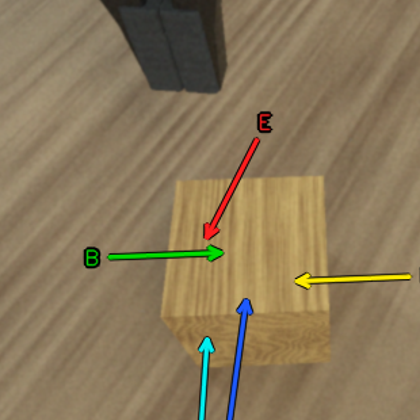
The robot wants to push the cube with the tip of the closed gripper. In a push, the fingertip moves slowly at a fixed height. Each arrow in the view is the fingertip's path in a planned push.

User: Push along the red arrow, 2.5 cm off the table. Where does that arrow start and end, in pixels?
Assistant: From (256, 139) to (207, 237)

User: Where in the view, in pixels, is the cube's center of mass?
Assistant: (258, 276)

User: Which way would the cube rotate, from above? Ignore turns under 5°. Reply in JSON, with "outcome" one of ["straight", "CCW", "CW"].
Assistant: {"outcome": "CCW"}
